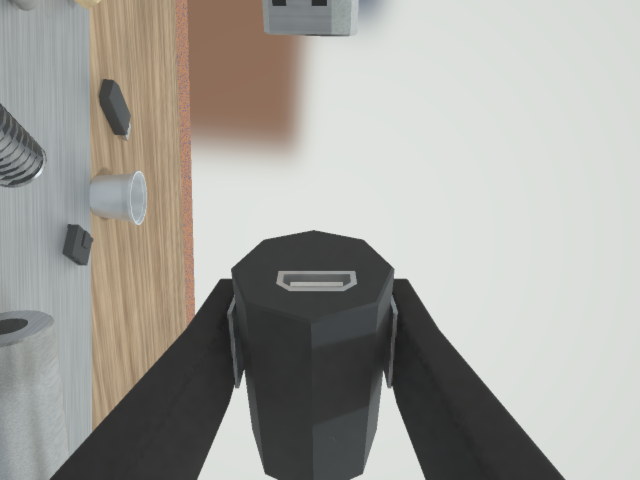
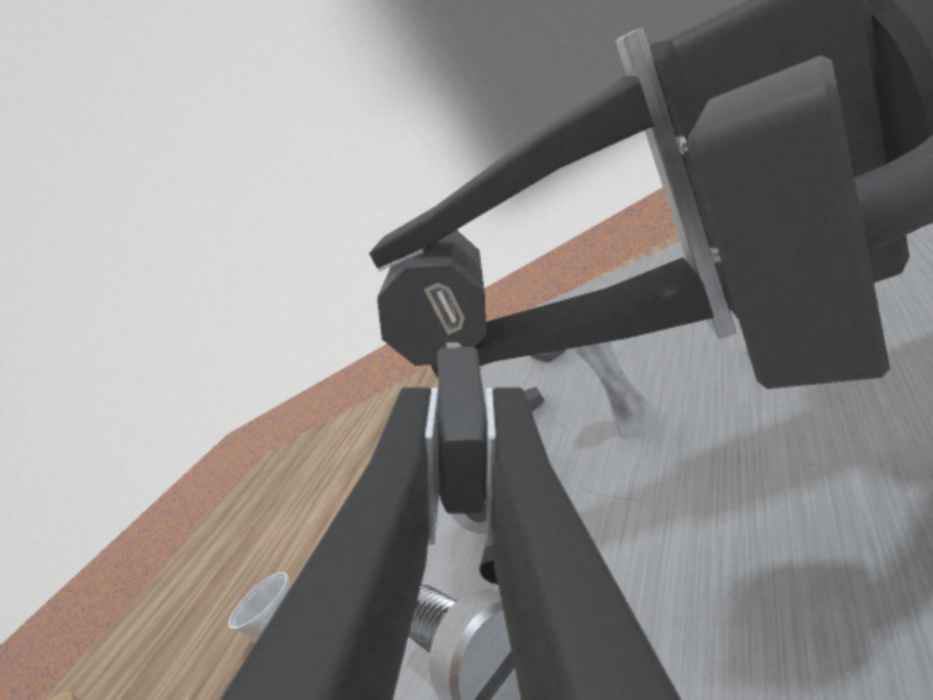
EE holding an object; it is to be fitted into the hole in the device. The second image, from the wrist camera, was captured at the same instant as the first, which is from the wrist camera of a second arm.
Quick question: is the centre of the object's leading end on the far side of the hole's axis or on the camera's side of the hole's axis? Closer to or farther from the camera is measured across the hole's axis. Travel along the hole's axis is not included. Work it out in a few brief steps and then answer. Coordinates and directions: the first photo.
The first photo: tip at [306, 34], hole at [316, 280]
The second photo: tip at [456, 369], hole at [446, 307]
Let g be the gap along the axis, d the offset away from the first photo's camera, and s the offset to the right in the first photo
s ≈ -1.3 mm
In the first photo it looks 35.8 mm out along the axis: 0.82 g + 0.57 d + 0.01 s = 35.8
In the second photo it looks 3.6 mm across the axis (right is positive): -0.85 d - 0.52 s = 3.6
Solving: g = 46.1 mm, d = -3.4 mm
Answer: Camera's side
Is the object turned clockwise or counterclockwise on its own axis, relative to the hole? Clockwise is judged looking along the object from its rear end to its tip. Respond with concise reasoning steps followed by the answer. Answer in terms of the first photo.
Across its tip, its midline runs from [265, 33] to [351, 36]
Matched to the hole, that would run from [258, 34] to [354, 34]
So it's rolled about 25° clockwise
Answer: Clockwise
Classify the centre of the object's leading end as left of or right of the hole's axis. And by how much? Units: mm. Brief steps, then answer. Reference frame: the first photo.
Tip at [306, 34], hole at [316, 280]
Gap along the axis ≈ 46.1 mm
Pushed straight in, it lands at [310, 290]
Its miss has a component of 6.3 px left
Scale that way ≈ 4.82 px/mm
Offset = 6.3 / 4.82 = 1.3 mm
Answer: Left, 1.3 mm
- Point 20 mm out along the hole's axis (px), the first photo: [316, 192]
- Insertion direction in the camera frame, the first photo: [0.00, 0.87, 0.48]
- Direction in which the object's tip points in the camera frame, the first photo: [0.00, 0.85, 0.52]
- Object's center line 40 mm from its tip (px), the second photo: [463, 464]
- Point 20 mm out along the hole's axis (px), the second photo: [444, 331]
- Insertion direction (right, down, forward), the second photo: [-0.01, -0.40, 0.92]
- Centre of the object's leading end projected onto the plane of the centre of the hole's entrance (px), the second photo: [458, 306]
